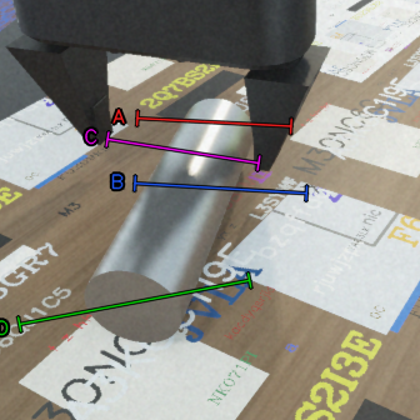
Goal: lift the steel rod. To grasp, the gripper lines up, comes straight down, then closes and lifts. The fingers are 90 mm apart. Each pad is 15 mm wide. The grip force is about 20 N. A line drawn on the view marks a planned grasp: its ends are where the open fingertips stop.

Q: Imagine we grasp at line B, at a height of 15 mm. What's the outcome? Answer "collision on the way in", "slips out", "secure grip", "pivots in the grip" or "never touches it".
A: pivots in the grip
